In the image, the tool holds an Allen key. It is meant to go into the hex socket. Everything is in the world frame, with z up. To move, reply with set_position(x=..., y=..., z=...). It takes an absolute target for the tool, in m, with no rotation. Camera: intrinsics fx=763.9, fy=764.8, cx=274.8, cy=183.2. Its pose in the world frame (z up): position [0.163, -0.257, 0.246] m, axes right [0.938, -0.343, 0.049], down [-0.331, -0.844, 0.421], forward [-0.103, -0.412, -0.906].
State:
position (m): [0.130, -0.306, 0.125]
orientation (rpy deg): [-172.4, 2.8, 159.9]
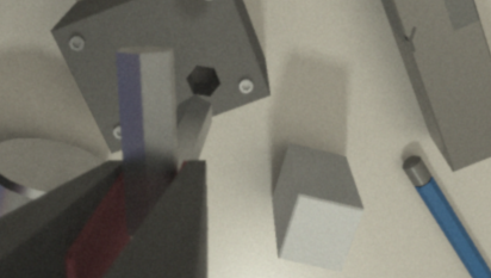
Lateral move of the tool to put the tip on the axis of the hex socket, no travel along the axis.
set_position(x=0.131, y=-0.306, z=0.125)
